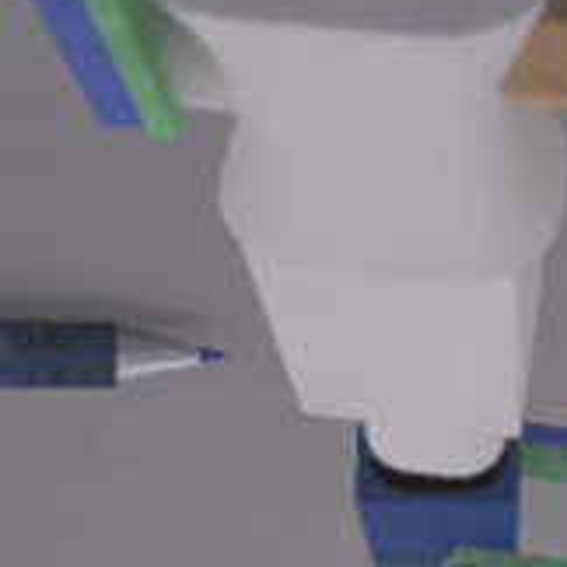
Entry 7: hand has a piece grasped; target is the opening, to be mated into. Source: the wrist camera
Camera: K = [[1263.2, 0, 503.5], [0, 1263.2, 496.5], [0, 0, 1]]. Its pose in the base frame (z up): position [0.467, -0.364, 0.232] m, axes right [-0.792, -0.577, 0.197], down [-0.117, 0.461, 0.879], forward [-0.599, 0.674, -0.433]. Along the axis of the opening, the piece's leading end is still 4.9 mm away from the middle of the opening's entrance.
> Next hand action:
Turn the piece 8.0° anticlockwise, as seen from its tail end. Then push it straight in.
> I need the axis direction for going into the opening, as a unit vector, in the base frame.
[-0.60, 0.80, -0.09]
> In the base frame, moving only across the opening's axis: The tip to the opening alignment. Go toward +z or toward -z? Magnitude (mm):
0 mm
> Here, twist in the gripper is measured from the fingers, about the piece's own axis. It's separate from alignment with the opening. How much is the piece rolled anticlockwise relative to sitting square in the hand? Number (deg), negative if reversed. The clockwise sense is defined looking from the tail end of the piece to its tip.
-8.0
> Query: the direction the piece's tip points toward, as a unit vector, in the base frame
[-0.61, 0.79, -0.06]
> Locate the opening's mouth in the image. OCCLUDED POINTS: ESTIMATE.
x=438, y=447
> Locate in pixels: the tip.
x=436, y=433
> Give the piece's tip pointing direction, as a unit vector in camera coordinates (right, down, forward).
[0.02, 0.38, 0.92]
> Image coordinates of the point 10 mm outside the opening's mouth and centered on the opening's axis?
x=435, y=417
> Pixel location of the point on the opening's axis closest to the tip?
x=436, y=433
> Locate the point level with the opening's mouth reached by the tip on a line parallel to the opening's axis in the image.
x=438, y=448
